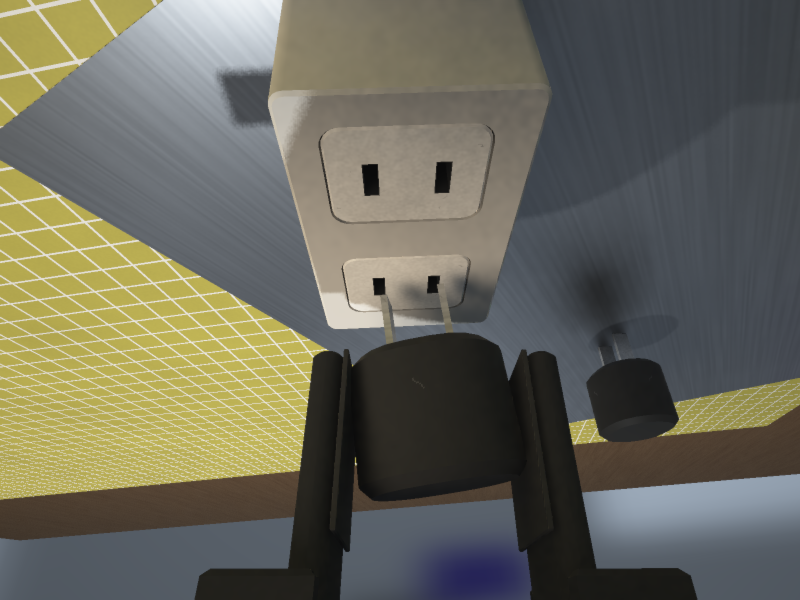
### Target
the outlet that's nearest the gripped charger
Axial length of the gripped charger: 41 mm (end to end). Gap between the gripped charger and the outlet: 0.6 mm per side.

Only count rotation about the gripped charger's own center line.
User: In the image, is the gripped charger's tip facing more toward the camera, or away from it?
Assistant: away

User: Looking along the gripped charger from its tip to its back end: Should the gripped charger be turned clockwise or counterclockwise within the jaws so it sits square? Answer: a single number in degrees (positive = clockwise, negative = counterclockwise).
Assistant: -9
